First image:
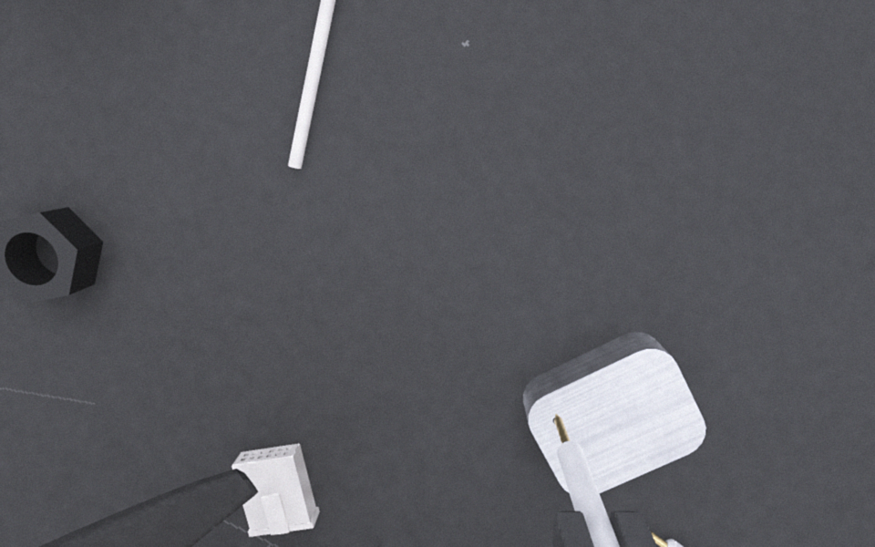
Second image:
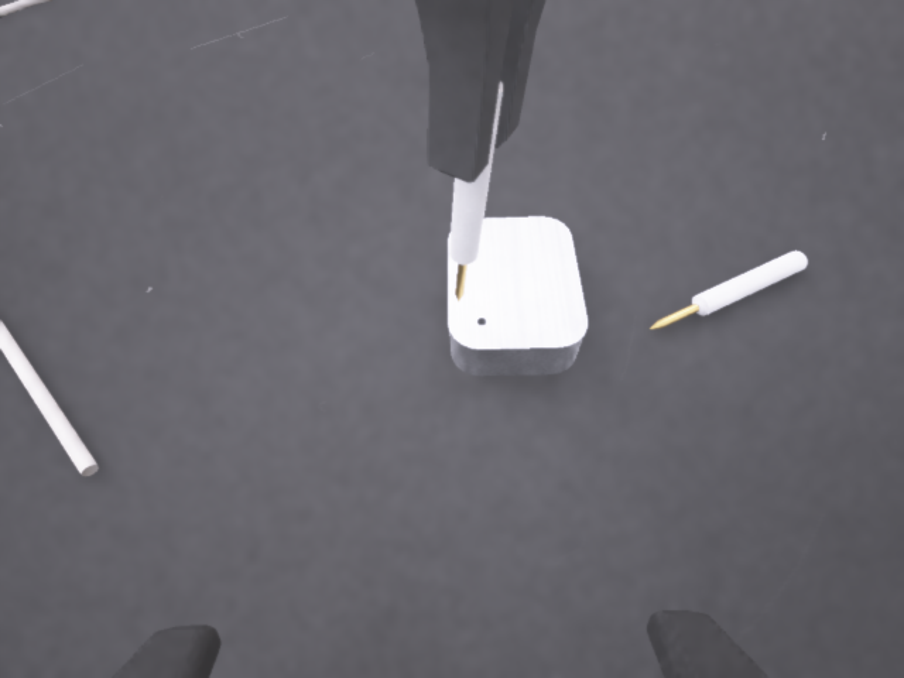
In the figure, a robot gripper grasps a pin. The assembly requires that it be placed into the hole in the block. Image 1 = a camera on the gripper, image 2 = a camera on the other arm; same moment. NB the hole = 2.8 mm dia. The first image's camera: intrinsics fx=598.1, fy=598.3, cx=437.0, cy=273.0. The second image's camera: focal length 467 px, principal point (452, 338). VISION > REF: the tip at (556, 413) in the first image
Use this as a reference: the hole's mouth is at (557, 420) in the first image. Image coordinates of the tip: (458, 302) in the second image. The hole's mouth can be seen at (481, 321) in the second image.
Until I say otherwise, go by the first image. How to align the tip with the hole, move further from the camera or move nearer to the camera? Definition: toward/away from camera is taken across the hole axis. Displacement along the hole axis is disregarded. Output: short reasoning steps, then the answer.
The first image: tip at (556, 413), hole at (557, 420)
The second image: tip at (458, 302), hole at (481, 321)
Let g be the gap along the axis, d the offset away from the first image's camera, and s the offset to the right in the first image
s ≈ 0.3 mm
In the first image it looks -1.9 mm out along the axis: 0.47 g + 0.88 d = -1.9
In the second image it looks 4.9 mm out along the axis: 0.56 g - 0.08 d + 0.83 s = 4.9
Solving: g = 7.4 mm, d = -6.1 mm
Answer: Further
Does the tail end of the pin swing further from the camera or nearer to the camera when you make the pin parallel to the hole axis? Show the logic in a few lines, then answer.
Tip at (556, 413)
50 mm back along its center line: (600, 540)
If it were straight, that would be at (593, 523)
The difference has a component of 19.3 px further from the camera
At about 4.18 px/mm, that's 19.3 / 4.18 = 4.6 mm
Its tail end leans asin(4.6 / 50) = 5° that way, so its tip points nearer to the camera
Answer: Nearer
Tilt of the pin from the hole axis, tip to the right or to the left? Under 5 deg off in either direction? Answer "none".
none
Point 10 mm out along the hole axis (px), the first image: (562, 436)
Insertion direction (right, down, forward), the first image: [0.04, -0.23, 0.97]
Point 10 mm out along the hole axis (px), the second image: (482, 299)
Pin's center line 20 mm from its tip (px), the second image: (464, 249)
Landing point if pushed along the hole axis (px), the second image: (459, 318)
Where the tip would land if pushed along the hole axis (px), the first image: (552, 402)
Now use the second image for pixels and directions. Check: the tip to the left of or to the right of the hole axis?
Left
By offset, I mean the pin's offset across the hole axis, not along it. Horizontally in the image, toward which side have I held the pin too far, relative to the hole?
The left.
